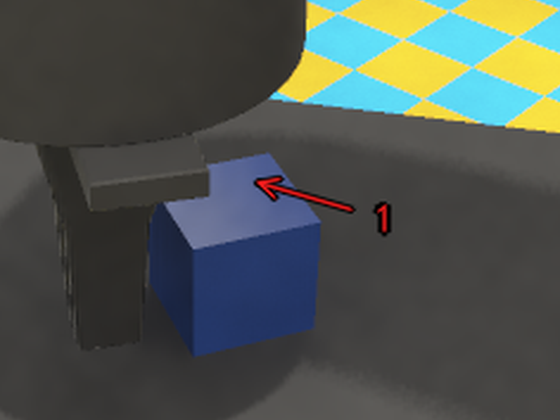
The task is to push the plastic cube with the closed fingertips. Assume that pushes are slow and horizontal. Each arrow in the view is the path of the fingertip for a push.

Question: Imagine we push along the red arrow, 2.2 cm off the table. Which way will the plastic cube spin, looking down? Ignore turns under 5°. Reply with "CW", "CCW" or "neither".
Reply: CCW
